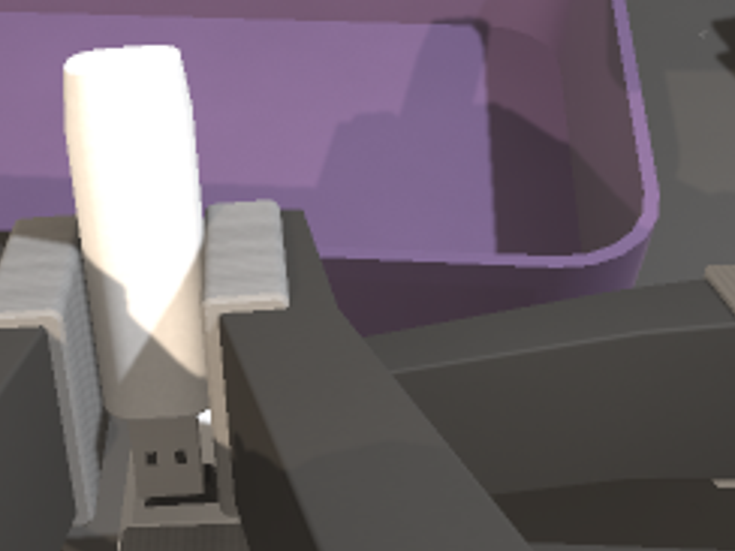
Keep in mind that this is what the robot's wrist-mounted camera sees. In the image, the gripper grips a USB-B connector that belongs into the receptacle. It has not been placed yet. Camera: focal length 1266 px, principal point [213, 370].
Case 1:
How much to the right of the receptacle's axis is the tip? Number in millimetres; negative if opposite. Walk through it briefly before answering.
Tip at [171, 480], receptacle at [184, 484]
Gap along the axis ≈ 0.8 mm
Pushed straight in, it lands at [172, 485]
Its miss has a component of 12.5 px to the left
Scale that way ≈ 8.04 px/mm
Offset = 12.5 / 8.04 = 1.6 mm
=> -1.6
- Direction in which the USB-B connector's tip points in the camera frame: [0.08, 0.87, 0.48]
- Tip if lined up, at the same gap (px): [184, 479]
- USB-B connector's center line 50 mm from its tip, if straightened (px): [125, 85]
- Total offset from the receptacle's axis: 1.6 mm
